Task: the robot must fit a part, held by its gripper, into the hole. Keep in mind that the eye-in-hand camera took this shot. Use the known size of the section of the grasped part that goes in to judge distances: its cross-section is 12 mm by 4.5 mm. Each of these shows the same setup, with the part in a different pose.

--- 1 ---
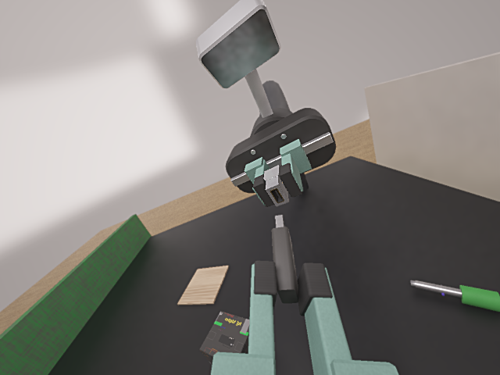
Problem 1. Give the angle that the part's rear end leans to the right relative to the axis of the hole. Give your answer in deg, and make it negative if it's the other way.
+3.3
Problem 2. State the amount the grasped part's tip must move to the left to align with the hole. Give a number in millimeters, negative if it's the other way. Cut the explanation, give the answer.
+1.8
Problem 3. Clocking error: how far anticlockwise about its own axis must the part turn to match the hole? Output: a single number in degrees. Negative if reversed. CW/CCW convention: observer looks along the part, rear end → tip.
+15.7
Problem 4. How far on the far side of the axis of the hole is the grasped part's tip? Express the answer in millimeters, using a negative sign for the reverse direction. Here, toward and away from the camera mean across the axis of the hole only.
+1.0
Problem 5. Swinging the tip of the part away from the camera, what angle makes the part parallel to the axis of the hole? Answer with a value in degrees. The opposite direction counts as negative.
+5.1
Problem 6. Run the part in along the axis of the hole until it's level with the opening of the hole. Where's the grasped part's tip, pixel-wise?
(279, 197)
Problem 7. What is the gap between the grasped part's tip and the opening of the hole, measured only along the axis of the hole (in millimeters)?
26.4

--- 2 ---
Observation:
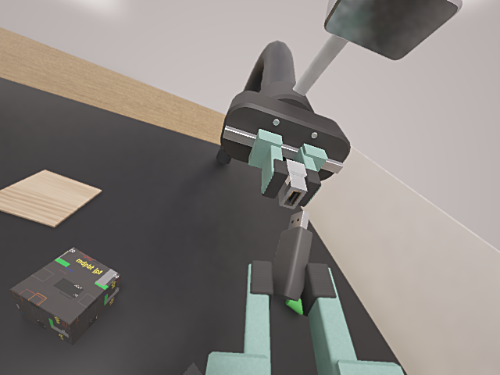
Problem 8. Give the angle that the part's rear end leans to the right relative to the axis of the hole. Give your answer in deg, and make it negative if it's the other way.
-18.5
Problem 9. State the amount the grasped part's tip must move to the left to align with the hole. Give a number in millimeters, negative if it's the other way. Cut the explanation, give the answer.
+2.9
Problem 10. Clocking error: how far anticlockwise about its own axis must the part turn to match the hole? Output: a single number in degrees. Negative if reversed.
+12.6
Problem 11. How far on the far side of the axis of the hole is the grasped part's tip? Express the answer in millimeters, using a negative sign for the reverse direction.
+3.0
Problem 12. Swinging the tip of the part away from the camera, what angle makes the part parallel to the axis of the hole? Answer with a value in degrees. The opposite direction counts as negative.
+9.4
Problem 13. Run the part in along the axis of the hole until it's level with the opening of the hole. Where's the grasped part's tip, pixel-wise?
(297, 201)
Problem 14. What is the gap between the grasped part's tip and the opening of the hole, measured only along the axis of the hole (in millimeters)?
11.0

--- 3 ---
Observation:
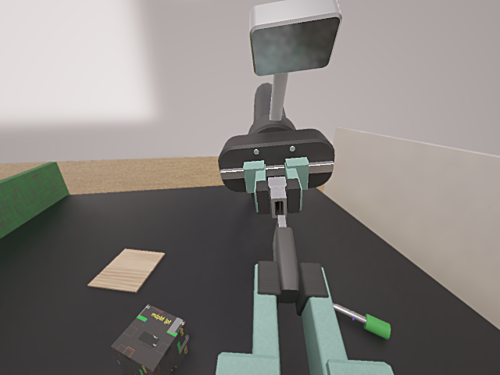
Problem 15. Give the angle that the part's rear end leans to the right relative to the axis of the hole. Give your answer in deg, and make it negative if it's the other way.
+0.1
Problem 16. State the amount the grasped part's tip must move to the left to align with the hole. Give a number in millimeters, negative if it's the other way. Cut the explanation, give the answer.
0.0
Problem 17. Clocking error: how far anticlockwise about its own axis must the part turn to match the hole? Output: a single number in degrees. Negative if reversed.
+7.6
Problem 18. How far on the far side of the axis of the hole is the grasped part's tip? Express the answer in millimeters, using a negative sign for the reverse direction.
-2.0
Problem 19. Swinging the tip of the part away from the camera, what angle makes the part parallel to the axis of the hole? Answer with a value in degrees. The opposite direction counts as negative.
+5.7
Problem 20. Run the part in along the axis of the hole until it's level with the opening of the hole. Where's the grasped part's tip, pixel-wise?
(278, 206)
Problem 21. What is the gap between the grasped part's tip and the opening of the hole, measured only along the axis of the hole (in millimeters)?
15.6
